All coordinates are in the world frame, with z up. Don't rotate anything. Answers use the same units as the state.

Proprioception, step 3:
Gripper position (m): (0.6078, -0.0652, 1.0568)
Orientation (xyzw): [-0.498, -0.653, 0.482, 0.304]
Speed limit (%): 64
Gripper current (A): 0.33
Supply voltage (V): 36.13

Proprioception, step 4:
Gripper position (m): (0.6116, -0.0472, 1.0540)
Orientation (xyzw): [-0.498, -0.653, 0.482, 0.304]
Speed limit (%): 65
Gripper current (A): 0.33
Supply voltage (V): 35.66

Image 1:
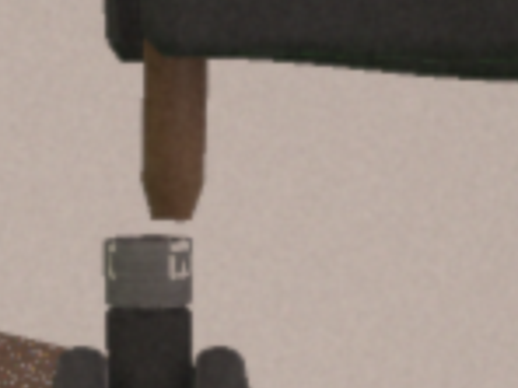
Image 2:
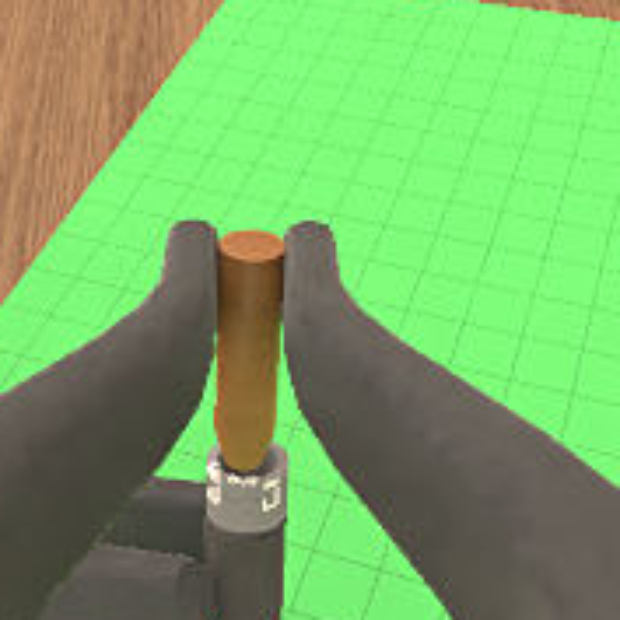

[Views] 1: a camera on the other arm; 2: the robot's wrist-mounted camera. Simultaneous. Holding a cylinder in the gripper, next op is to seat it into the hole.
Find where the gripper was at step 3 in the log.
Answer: (0.6078, -0.0652, 1.0568)
